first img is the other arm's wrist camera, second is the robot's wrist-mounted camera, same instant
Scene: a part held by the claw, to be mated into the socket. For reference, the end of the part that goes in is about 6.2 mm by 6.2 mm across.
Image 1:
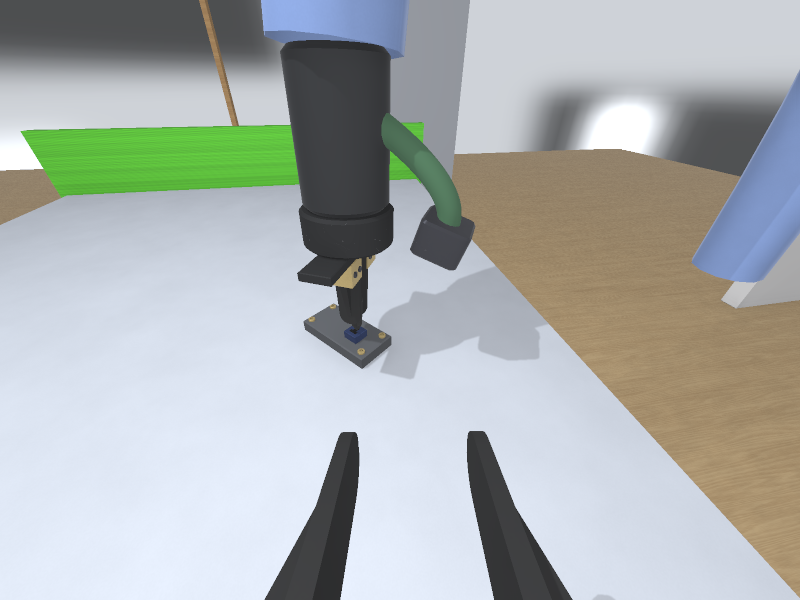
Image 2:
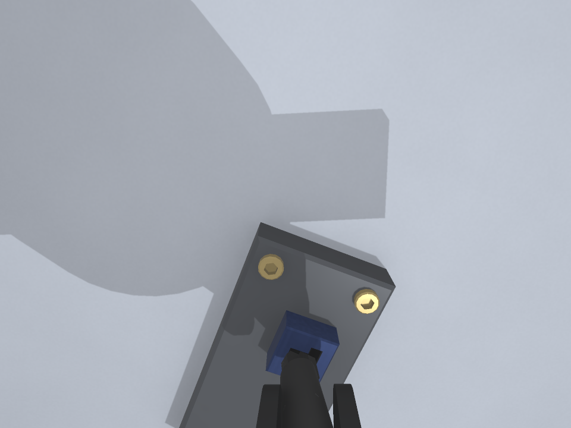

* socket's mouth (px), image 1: (355, 330)
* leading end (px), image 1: (357, 328)
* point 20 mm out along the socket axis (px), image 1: (353, 310)
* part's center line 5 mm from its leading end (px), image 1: (357, 324)
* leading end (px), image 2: (294, 355)
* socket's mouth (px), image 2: (302, 358)
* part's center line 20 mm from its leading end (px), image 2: (304, 420)
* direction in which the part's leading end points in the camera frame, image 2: [-0.07, -0.23, 0.97]
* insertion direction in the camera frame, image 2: [0.01, -0.30, 0.95]
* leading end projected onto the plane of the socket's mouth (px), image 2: (294, 354)
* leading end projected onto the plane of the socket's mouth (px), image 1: (357, 329)
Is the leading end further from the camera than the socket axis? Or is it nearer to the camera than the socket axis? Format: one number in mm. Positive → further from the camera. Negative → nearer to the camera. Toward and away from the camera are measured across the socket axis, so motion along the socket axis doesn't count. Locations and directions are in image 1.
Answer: 1
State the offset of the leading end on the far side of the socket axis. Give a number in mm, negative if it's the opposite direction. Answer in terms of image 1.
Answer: 1
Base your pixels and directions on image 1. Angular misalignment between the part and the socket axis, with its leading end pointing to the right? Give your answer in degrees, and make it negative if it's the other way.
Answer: -2
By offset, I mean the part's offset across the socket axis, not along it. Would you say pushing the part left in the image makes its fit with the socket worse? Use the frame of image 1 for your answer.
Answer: No
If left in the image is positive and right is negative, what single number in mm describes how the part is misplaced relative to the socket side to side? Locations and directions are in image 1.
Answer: -2 mm
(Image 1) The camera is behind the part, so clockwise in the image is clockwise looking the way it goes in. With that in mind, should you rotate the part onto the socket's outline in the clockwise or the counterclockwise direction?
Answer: Rotate it in the counterclockwise direction.
